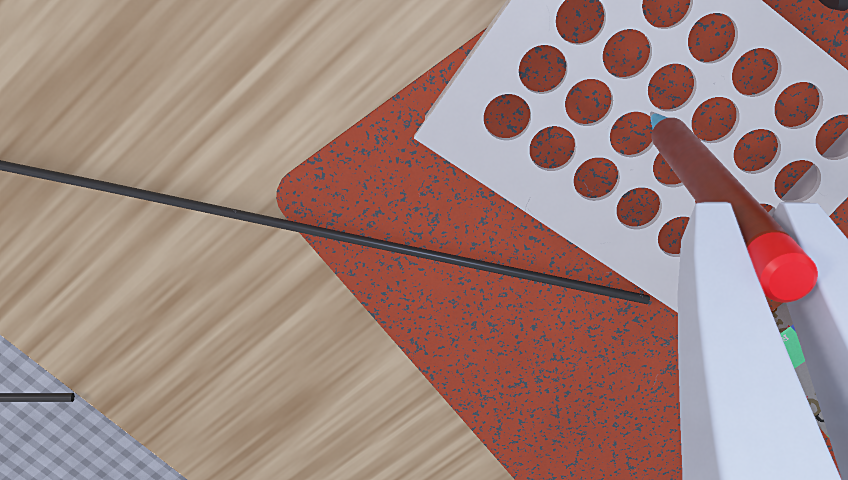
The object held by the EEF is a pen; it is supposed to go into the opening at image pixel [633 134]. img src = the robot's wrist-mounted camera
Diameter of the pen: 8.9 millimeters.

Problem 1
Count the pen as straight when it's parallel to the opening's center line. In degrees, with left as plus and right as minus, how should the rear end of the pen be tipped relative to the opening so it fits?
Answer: -3°

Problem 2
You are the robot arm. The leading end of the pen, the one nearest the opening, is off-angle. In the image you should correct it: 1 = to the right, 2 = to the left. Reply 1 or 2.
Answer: 2

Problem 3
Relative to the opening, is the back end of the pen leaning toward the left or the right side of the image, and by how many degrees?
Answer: Toward the left side, 3 degrees

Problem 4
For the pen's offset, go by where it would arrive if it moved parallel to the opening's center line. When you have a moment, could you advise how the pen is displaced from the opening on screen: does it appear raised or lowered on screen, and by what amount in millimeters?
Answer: Raised, 14.6 mm

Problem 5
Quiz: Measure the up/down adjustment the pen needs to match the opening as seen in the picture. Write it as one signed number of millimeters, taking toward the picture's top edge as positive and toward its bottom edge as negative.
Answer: -14.6 mm

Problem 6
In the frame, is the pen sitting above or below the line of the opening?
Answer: Above

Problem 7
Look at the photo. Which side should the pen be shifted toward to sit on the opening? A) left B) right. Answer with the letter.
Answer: B

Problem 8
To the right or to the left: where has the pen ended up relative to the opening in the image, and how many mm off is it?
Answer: To the left, 3.6 mm

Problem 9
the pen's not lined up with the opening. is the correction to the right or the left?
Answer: to the right
